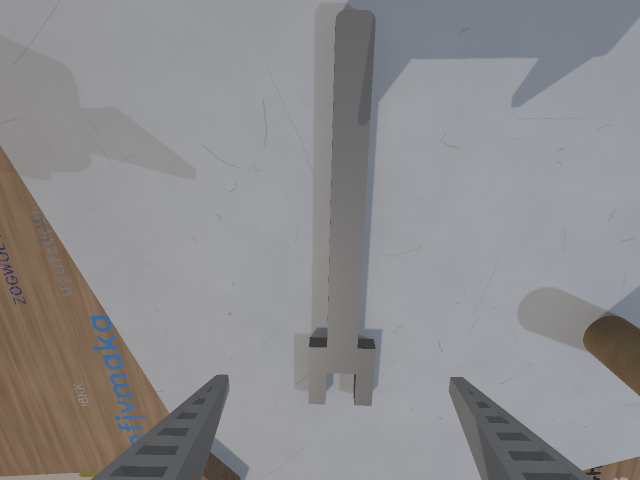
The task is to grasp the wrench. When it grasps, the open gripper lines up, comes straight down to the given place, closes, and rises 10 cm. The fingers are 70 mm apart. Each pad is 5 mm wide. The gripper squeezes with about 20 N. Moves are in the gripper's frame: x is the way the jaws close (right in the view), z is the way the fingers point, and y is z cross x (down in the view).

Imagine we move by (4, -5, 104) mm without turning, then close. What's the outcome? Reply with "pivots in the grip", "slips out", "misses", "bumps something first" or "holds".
misses

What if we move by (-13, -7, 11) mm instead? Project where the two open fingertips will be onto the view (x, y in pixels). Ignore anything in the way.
(197, 343) and (401, 344)

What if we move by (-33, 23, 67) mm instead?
(203, 331) and (338, 332)
